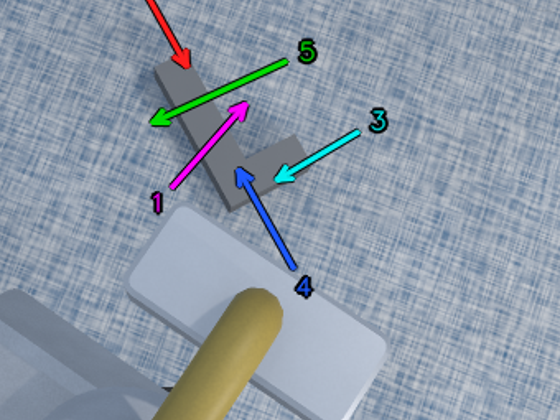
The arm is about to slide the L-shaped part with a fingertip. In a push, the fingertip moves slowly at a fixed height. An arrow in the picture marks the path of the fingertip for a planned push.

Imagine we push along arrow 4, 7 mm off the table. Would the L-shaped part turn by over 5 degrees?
No
